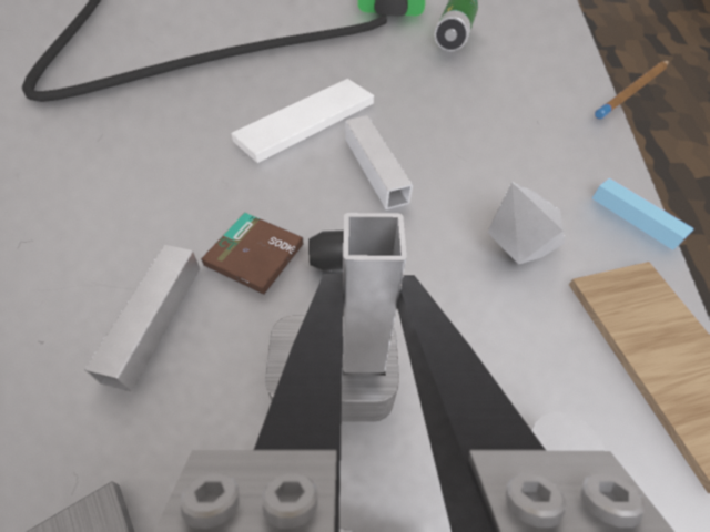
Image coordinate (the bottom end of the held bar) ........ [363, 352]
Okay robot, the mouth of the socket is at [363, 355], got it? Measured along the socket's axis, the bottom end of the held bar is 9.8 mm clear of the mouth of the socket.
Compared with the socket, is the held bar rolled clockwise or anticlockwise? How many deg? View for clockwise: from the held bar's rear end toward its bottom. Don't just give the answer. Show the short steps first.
Across its bottom, its midline runs from [343, 352] to [384, 352]
Matched to the socket, that would run from [343, 352] to [384, 352]
So it's rolled about 0°
=> 0°
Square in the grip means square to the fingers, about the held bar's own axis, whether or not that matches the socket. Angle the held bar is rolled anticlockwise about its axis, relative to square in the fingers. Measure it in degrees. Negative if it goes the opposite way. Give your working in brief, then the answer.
Across its bottom, its midline runs from [343, 352] to [384, 352]
Square in the fingers, that would run from [343, 352] to [384, 352]
So it's rolled about 0°
=> 0
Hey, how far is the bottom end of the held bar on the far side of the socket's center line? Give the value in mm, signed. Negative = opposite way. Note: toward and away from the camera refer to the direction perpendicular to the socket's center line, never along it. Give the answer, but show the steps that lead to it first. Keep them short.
Bottom at [363, 352], socket at [363, 355]
Gap along the axis ≈ 9.8 mm
Pushed straight in, it lands at [362, 364]
Its miss has a component of 9.1 px nearer to the camera
Scale that way ≈ 2.42 px/mm
Offset = 9.1 / 2.42 = 3.8 mm
=> -3.8
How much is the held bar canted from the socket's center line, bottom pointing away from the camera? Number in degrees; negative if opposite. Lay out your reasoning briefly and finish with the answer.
If it were straight, the held bar would be seen about 26° from end-on
It's seen about 26° from end-on
Its rear end leans 26 - 26 = 0°
=> 0
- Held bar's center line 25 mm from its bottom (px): [367, 317]
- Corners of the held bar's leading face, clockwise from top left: [343, 334], [383, 334], [385, 372], [342, 372]
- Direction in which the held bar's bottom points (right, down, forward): [-0.02, 0.60, 0.80]
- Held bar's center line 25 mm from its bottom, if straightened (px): [367, 317]
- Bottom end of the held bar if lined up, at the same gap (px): [364, 343]
